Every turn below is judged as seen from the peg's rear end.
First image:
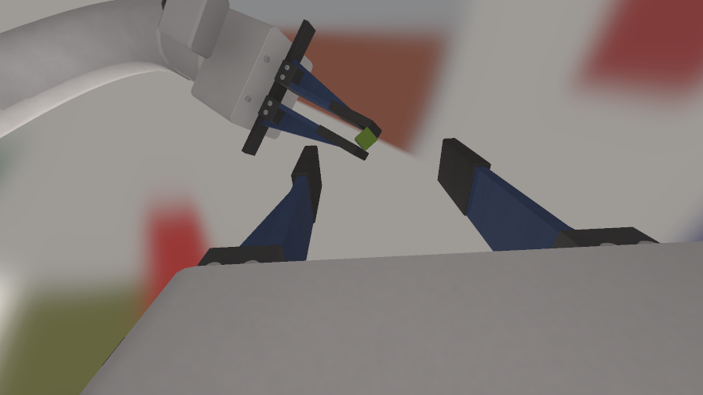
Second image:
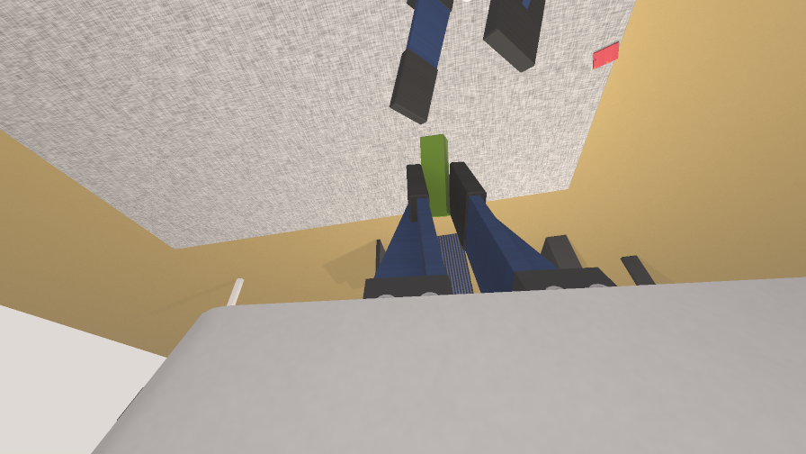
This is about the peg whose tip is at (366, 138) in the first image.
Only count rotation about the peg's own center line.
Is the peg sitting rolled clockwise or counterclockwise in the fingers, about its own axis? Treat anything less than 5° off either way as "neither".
Counterclockwise
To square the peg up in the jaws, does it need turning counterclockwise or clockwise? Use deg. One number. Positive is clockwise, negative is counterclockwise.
18
